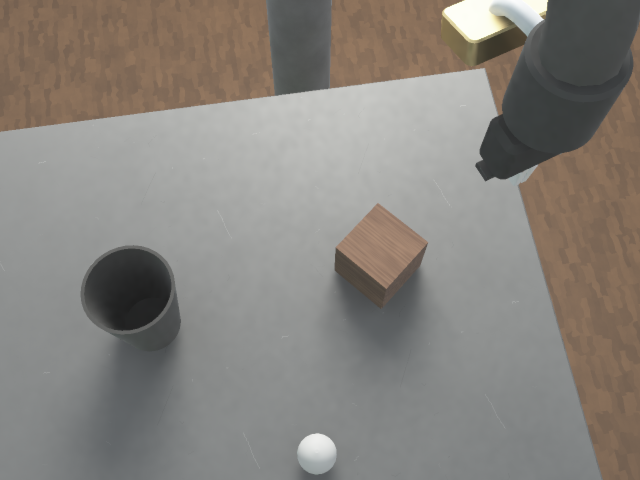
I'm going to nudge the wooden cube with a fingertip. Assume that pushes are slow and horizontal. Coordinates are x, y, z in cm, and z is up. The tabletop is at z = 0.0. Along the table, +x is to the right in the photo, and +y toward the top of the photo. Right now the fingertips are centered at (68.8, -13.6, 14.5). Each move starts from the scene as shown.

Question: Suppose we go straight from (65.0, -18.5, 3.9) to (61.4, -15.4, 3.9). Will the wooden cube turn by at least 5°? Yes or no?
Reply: Yes

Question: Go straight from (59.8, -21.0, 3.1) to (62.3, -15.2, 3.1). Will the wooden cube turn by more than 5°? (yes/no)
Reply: yes

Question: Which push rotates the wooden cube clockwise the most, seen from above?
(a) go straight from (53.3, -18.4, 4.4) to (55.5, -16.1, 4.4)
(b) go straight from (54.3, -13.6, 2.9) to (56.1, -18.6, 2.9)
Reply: (a)

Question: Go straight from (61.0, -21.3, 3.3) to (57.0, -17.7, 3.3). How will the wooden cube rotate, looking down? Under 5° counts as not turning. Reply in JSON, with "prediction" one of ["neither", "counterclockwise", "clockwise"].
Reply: {"prediction": "clockwise"}

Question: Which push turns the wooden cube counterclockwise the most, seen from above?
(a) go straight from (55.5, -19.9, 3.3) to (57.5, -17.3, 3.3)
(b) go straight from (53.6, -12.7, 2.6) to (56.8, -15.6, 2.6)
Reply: (b)
